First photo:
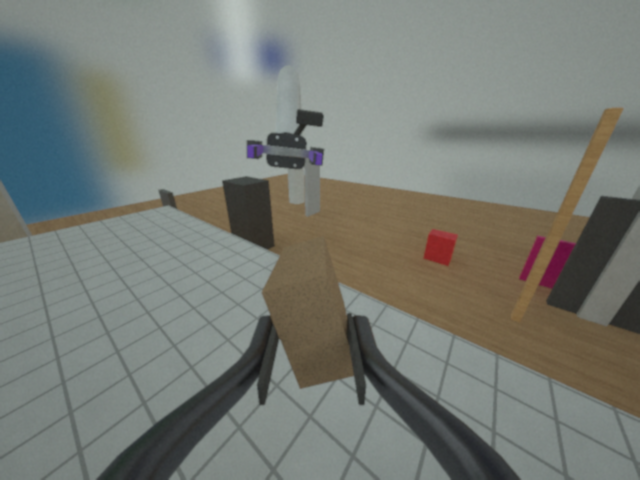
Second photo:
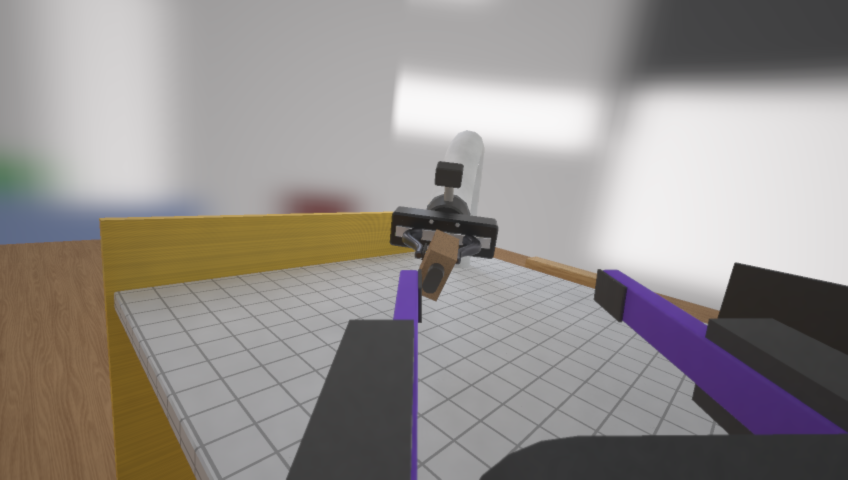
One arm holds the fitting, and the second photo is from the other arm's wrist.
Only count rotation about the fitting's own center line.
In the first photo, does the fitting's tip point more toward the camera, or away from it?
Away
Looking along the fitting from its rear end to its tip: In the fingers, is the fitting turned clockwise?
No
